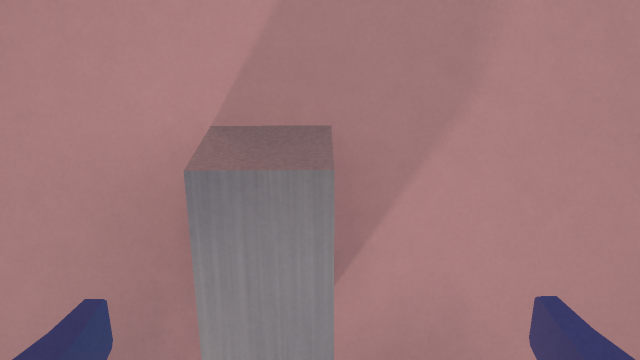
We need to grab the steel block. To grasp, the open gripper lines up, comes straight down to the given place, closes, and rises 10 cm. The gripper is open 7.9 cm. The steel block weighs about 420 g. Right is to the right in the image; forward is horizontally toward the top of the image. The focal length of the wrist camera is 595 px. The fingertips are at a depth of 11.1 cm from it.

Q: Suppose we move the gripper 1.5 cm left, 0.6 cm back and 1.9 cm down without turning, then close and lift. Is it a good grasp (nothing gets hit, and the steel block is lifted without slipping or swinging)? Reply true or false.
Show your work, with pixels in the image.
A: Open fingertips: (74, 293) and (432, 290)
Their height above the table: 3.7 cm
Way in: clear.
Between the pads: nothing. They close 0.4 cm short of it.
Answer: false
